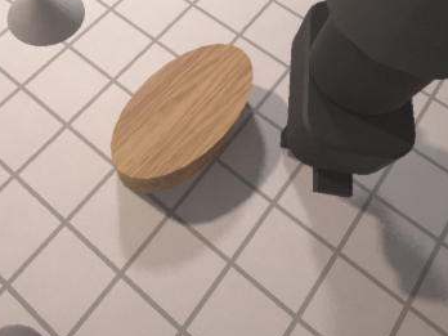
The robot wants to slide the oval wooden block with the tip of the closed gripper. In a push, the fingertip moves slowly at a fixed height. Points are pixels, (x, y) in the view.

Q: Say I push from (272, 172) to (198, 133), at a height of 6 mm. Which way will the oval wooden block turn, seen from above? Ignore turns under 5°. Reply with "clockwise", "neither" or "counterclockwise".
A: neither
